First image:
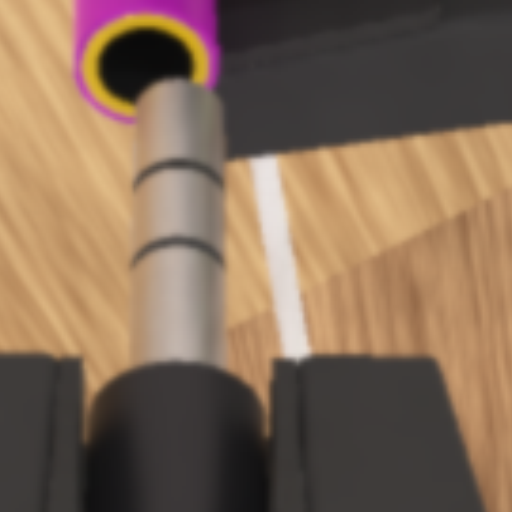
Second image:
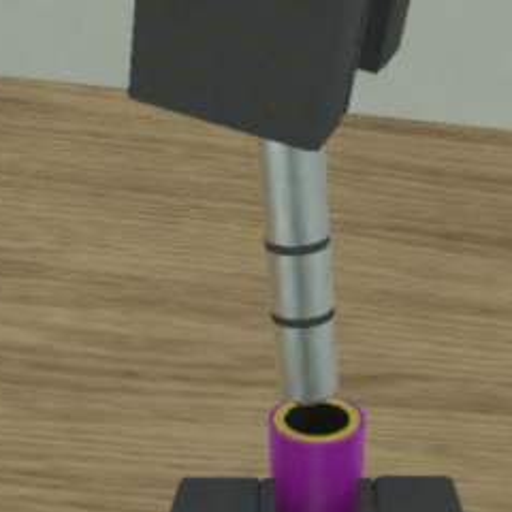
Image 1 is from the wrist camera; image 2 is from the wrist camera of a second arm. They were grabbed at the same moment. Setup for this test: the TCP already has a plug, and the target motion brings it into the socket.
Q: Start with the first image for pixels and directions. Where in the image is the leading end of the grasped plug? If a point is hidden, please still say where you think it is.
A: [179, 105]

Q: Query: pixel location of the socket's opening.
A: [145, 67]

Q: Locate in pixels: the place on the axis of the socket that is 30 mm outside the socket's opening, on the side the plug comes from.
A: [153, 347]

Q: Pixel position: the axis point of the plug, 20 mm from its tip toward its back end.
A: [177, 307]

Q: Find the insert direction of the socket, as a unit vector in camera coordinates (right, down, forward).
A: [-0.03, -0.73, 0.68]

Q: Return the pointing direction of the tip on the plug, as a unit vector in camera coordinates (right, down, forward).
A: [0.00, -0.78, 0.62]

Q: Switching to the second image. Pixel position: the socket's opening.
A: [317, 419]

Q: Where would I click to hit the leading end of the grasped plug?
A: [308, 395]

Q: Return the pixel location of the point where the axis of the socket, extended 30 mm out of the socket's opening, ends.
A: [317, 144]

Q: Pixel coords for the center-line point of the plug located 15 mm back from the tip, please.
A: [298, 258]

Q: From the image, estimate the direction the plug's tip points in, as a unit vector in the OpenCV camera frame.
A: [0.05, 0.81, 0.58]

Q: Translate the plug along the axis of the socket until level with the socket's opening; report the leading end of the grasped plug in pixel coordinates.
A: [308, 429]

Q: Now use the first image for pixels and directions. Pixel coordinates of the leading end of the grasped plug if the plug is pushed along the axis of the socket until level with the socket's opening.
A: [177, 69]

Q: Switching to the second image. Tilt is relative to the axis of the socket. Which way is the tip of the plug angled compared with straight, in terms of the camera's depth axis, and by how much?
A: Toward the camera, 3°

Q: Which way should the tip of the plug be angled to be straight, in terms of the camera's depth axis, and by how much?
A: Away from the camera, 3°

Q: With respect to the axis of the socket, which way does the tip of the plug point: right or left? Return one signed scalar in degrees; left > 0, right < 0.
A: -4

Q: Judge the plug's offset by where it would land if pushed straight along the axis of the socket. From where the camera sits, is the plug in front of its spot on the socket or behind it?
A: in front

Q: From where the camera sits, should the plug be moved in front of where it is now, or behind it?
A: behind

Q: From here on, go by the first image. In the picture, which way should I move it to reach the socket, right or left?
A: left

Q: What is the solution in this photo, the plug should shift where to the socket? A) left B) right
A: A

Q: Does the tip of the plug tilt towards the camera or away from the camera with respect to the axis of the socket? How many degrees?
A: 4° towards

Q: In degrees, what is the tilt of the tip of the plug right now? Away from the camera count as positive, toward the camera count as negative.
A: -4°
